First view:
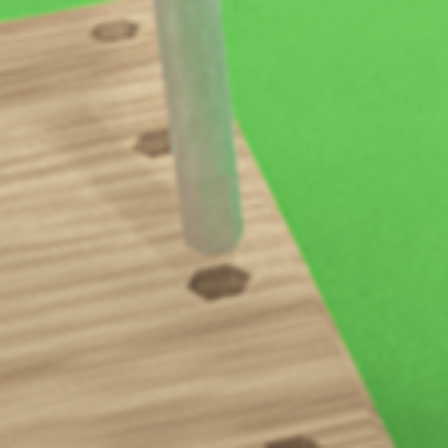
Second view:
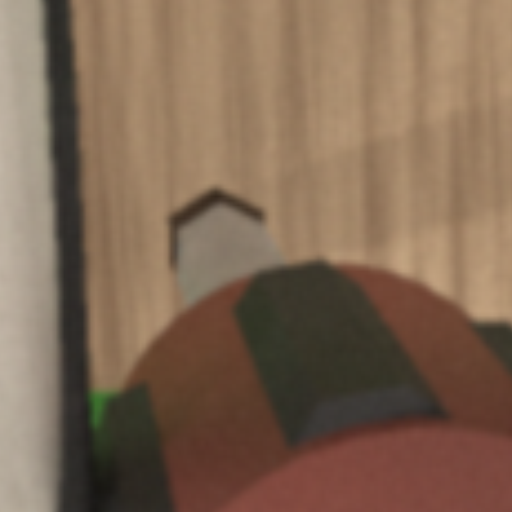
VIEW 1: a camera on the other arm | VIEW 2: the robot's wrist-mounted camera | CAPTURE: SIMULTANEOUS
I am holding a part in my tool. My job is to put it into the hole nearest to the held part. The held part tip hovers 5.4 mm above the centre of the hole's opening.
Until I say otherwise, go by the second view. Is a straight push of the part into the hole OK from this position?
Yes. It's lined up and straight, so push it straight in.
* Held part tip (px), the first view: (215, 241)
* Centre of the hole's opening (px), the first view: (219, 281)
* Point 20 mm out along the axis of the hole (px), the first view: (199, 126)
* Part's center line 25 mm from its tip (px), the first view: (190, 37)
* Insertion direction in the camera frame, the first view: [0.08, 0.81, 0.59]
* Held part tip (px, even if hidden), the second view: (222, 252)
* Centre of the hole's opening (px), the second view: (217, 240)
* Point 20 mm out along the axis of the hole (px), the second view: (235, 281)
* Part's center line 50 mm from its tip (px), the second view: (277, 378)
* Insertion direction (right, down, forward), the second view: [0.04, -0.21, 0.98]
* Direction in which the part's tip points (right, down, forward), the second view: [0.04, -0.21, 0.98]
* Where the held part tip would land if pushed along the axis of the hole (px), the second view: (217, 242)
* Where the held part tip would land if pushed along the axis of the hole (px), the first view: (220, 281)
